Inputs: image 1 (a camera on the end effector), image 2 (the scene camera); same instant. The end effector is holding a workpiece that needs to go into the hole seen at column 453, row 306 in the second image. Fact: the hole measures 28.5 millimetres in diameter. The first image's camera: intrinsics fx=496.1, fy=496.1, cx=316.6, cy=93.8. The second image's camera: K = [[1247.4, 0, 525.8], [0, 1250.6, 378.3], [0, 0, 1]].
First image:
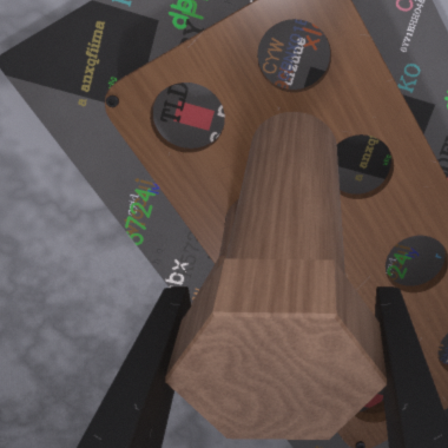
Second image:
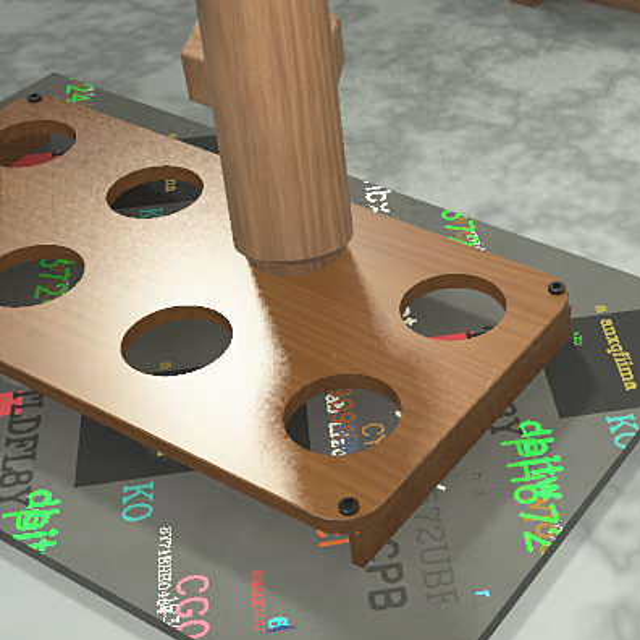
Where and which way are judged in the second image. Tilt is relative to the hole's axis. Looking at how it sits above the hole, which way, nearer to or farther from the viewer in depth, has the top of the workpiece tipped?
Away from the viewer

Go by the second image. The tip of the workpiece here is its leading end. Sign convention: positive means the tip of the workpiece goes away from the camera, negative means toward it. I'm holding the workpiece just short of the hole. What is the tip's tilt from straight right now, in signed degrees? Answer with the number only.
-13

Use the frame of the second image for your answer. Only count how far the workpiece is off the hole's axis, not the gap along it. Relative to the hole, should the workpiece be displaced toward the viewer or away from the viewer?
Away from the viewer

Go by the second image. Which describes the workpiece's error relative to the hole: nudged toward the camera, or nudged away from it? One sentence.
It's nudged toward the camera.

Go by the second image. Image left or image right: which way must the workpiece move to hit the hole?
Image right

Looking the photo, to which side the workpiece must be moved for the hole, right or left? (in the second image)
Right

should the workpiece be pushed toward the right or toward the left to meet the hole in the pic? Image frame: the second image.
toward the right
